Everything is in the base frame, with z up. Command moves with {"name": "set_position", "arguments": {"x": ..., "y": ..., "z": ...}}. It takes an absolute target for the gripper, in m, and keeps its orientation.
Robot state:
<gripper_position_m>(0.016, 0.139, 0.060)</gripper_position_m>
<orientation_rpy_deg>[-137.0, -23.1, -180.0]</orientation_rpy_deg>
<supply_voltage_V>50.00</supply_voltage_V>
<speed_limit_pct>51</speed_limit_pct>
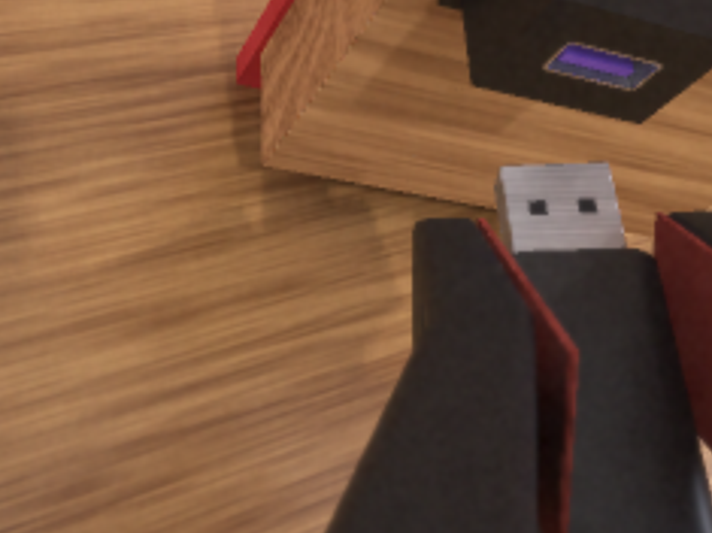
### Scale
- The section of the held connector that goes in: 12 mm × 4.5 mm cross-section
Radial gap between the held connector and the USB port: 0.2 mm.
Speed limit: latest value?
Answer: 51%

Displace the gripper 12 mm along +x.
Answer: {"name": "set_position", "arguments": {"x": 0.028, "y": 0.139, "z": 0.060}}
